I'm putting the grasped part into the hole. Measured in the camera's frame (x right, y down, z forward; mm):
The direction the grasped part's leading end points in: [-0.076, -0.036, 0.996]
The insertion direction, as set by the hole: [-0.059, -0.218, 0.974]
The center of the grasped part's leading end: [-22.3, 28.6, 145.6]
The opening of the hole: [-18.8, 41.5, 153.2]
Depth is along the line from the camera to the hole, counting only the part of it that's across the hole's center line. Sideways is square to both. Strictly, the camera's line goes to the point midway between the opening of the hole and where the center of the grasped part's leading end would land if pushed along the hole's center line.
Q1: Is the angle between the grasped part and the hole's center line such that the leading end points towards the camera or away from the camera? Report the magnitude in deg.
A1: 11° away
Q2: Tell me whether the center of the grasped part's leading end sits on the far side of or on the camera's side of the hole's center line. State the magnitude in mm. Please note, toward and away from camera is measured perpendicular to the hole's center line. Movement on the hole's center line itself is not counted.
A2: 13.3 mm to the camera's side
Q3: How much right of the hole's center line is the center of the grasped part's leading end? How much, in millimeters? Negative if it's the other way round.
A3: -6.3
